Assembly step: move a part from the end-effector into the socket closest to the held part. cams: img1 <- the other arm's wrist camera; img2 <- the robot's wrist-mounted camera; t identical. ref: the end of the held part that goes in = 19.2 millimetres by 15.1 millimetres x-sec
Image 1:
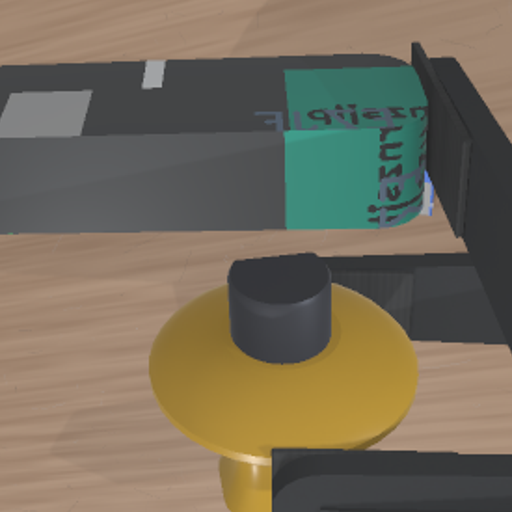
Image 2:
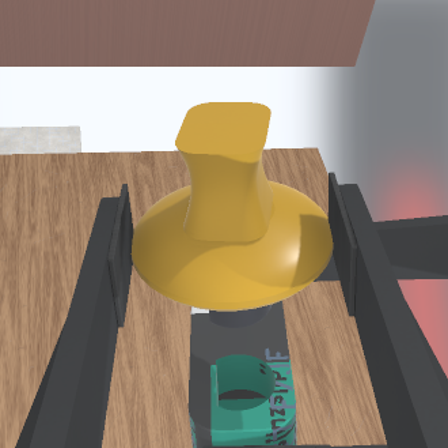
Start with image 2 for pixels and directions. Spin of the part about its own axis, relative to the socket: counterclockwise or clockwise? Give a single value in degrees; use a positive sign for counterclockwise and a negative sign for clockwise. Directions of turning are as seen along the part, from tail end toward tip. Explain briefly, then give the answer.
Across its tip, its midline runs from x=208, y=302 to x=262, y=305
Matched to the socket, that would run from x=207, y=305 to x=262, y=303
So it's rolled about 9° clockwise
Answer: -9

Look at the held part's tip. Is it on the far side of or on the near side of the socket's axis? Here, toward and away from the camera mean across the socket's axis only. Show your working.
Image 2: tip at x=235, y=304, socket at x=238, y=381
Image 1: tip at x=279, y=272, socket at x=323, y=183
Let g be the gap along the axis, d the offset away from image 2's camera, and s the offset to the right in image 2
s ≈ 0.5 mm
In image 2 it looks 19.2 mm out along the axis: 0.7 g + 0.71 d = 19.2
In image 1 it looks -8.1 mm across the axis (right is positive): -1.0 d + 0.07 s = -8.1
Solving: g = 19.2 mm, d = 8.1 mm
Answer: Far side
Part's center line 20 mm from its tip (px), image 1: x=281, y=357
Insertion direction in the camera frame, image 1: [-0.08, -0.91, -0.41]
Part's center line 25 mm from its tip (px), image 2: x=230, y=224
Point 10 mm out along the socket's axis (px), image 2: x=236, y=352
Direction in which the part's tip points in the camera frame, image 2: [0.08, 0.87, 0.49]
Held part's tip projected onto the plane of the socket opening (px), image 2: x=238, y=358
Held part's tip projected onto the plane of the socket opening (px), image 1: x=276, y=185

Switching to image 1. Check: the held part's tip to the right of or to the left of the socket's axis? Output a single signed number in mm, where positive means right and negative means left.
-8.2

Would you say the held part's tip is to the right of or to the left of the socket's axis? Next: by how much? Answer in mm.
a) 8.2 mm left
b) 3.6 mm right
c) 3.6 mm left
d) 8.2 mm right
a
